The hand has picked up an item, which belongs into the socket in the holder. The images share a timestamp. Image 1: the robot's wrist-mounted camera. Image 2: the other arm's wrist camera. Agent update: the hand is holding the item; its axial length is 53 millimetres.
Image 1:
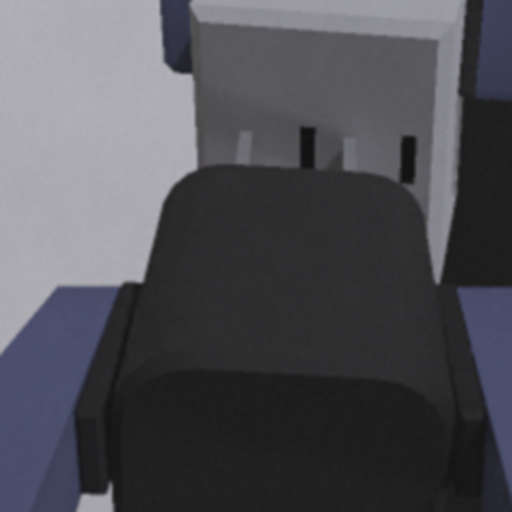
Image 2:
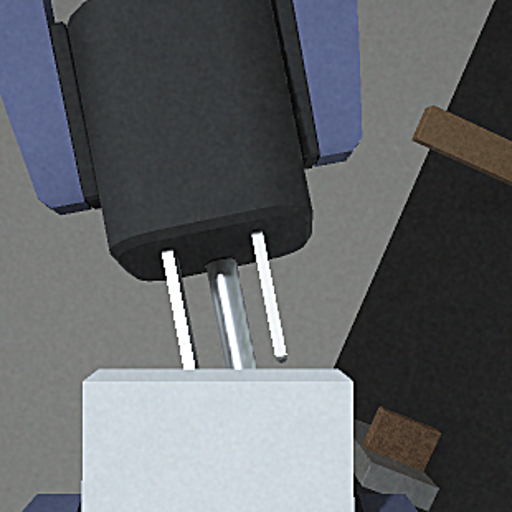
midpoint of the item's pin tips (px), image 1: [294, 191]
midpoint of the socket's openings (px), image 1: [356, 191]
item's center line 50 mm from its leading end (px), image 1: [281, 465]
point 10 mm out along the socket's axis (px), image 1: [343, 230]
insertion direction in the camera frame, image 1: [0.19, -0.45, 0.87]
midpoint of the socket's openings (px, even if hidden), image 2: [186, 382]
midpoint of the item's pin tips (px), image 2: [240, 372]
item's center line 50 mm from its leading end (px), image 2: [177, 46]
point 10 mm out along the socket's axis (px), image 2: [186, 314]
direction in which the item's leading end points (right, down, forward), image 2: [0.19, 0.98, -0.05]
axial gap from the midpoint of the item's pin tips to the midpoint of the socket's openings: 1.5 mm
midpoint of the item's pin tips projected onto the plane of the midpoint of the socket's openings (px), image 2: [240, 382]
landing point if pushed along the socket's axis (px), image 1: [296, 186]

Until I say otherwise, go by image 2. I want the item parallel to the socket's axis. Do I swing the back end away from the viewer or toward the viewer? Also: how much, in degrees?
toward, 1°

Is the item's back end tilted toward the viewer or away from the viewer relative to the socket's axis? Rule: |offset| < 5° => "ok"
ok

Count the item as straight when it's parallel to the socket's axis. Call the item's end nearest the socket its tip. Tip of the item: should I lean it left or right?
Left.

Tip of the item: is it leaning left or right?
Right.

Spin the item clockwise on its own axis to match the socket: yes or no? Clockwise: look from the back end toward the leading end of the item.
no

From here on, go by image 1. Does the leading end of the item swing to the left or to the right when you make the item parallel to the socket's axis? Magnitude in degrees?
right, 10°

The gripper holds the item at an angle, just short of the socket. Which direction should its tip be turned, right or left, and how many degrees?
Right, 10 degrees
